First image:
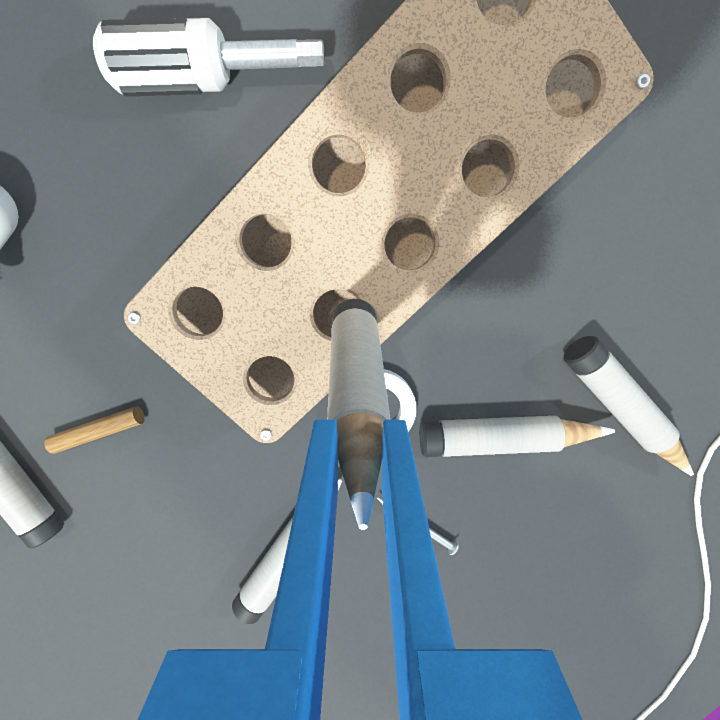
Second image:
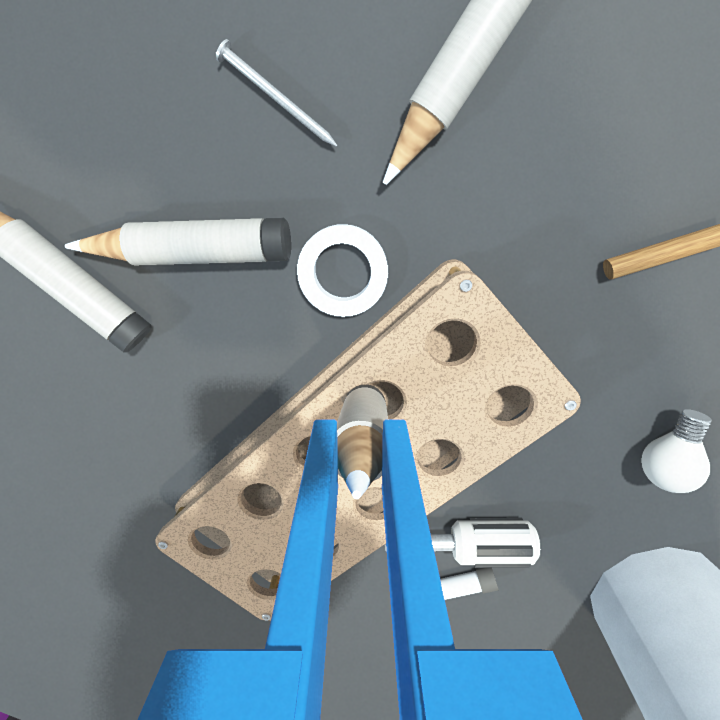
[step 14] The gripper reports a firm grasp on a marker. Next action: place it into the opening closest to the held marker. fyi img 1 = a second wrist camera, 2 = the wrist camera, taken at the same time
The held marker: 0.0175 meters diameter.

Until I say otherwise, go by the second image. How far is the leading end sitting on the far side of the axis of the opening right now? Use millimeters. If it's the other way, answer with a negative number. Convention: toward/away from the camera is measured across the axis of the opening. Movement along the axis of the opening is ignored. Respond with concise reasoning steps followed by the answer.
Leading end at (365,404), opening at (380,403)
Gap along the axis ≈ 2.5 mm
Pushed straight in, it lands at (365,401)
Its miss has a component of 1.9 px towards the camera
Scale that way ≈ 2.06 px/mm
Offset = 1.9 / 2.06 = 0.9 mm
Answer: -0.9
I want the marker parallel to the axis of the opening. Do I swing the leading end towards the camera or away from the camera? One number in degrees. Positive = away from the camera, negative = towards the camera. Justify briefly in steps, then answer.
Leading end at (365,404)
50 mm back along its center line: (362,435)
If it were straight, that would be at (362,480)
The difference has a component of 39.8 px towards the camera
At about 2.66 px/mm, that's 39.8 / 2.66 = 15.0 mm
Its rear end leans asin(15.0 / 50) = 17° that way, so its leading end points away from the camera
Answer: -17
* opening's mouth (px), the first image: (337,314)
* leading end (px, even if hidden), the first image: (354,317)
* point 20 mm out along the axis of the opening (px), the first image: (336,324)
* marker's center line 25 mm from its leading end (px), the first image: (355,351)
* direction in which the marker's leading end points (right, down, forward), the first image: [-0.03, -0.55, 0.84]
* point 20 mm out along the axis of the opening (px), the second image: (381,428)
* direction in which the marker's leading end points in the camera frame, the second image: [0.03, -0.09, 1.00]
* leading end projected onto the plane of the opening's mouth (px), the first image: (354,316)
